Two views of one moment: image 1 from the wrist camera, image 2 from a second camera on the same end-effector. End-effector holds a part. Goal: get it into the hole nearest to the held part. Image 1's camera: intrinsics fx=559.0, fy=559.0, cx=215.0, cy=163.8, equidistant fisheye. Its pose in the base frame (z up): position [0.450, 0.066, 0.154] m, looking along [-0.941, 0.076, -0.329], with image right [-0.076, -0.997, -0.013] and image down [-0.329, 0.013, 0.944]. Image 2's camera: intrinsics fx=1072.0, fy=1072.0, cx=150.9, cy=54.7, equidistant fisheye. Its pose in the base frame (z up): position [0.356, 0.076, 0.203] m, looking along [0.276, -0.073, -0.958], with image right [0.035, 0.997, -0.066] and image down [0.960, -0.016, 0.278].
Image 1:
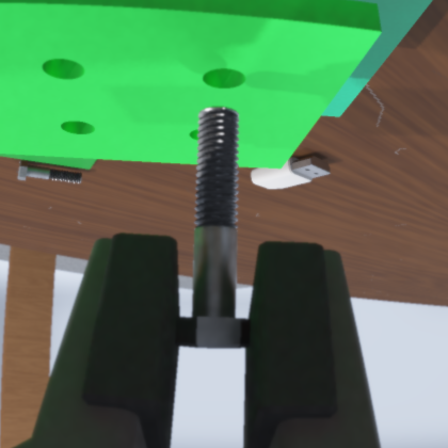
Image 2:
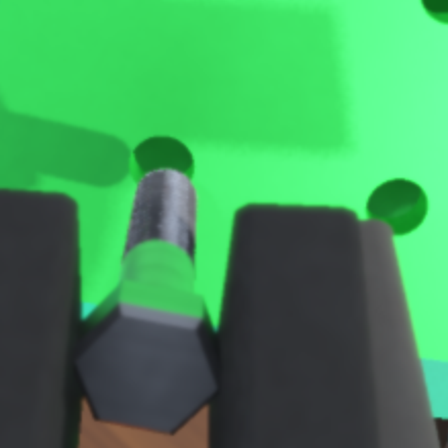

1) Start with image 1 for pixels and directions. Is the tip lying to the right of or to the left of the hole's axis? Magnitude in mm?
0.6 mm left

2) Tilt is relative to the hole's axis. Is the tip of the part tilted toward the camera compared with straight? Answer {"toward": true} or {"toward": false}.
{"toward": true}

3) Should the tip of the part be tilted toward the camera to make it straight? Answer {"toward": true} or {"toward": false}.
{"toward": false}

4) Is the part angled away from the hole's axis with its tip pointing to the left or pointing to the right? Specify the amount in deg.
1° right
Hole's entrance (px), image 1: (224, 78)
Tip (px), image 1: (218, 113)
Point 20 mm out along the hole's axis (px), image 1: (222, 238)
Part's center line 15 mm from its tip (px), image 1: (215, 238)
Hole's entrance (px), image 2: (162, 166)
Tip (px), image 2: (165, 197)
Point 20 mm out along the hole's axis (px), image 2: (144, 282)
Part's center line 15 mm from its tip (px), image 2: (156, 280)
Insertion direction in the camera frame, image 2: [0.07, -0.28, 0.96]
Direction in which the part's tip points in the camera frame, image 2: [0.05, -0.23, 0.97]
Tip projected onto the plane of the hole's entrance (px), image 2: (168, 172)
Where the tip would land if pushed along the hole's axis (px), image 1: (219, 76)
